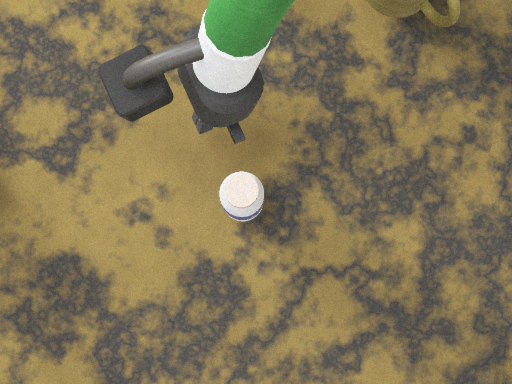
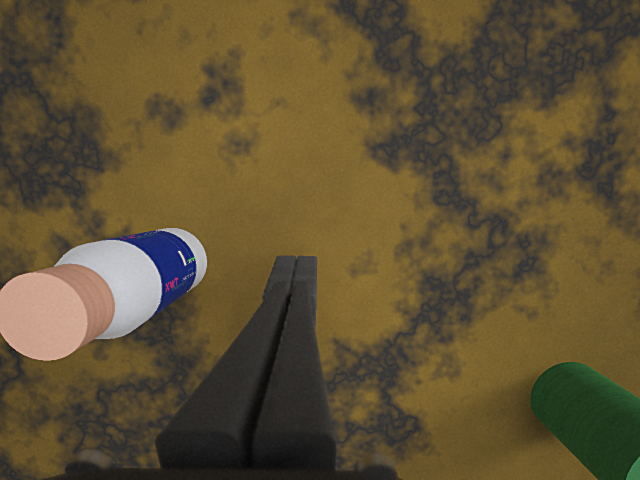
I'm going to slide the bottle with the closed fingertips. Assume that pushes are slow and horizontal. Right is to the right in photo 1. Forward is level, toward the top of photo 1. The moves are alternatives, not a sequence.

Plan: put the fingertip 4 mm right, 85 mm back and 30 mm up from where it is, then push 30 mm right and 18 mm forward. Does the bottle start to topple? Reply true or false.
true

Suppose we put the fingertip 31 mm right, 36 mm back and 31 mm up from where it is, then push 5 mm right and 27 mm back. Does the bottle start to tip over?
Yes

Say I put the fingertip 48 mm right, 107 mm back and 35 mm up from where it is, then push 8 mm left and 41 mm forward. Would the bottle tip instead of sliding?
Yes.
